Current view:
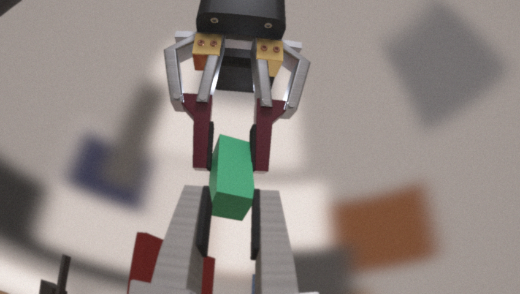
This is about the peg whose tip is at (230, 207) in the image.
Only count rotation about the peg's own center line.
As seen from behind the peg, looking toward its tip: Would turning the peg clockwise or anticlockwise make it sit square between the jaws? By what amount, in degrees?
Clockwise, 15°

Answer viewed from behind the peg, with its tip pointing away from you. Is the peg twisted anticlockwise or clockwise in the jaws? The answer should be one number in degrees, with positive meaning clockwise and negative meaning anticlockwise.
-15

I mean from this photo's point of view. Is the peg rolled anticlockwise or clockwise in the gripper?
Clockwise

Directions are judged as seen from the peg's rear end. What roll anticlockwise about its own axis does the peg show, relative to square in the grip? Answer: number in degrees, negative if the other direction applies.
15
